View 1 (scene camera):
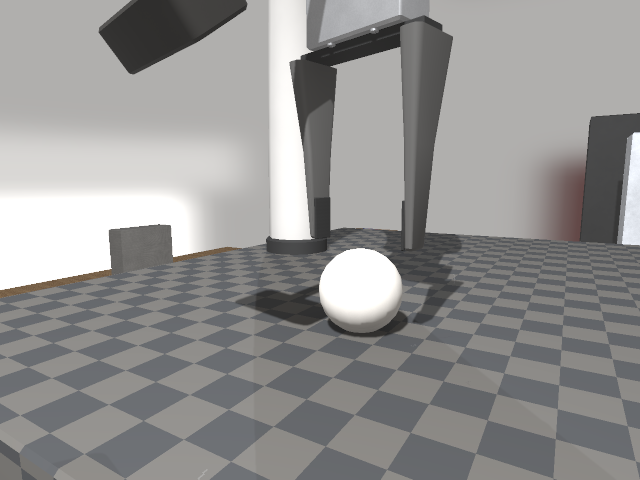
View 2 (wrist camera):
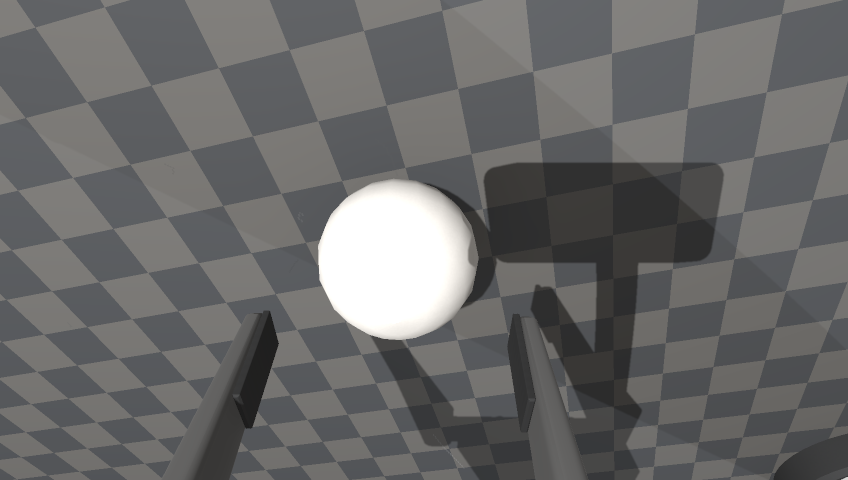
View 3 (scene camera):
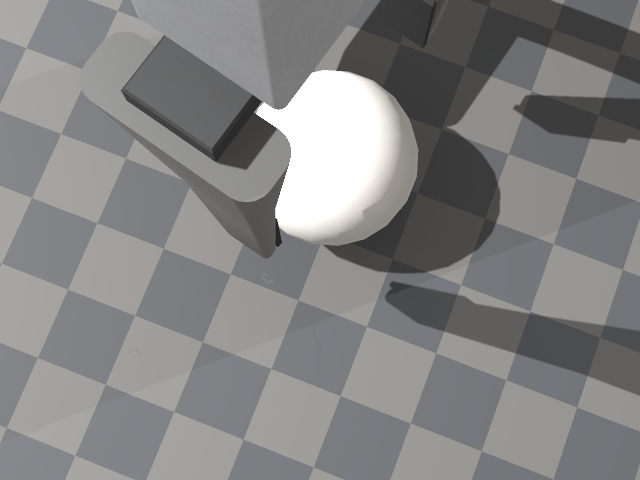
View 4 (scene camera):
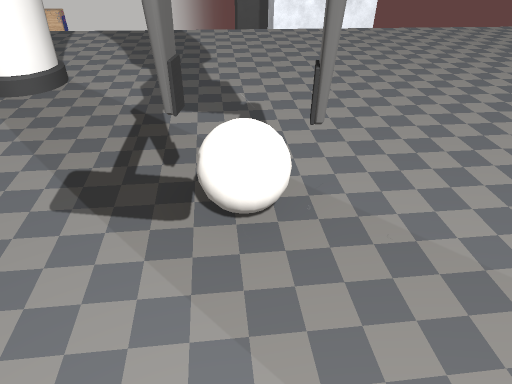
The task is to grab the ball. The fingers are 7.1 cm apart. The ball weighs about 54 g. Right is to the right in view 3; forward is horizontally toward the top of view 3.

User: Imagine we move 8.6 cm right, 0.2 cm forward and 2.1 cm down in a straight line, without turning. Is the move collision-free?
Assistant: Yes.
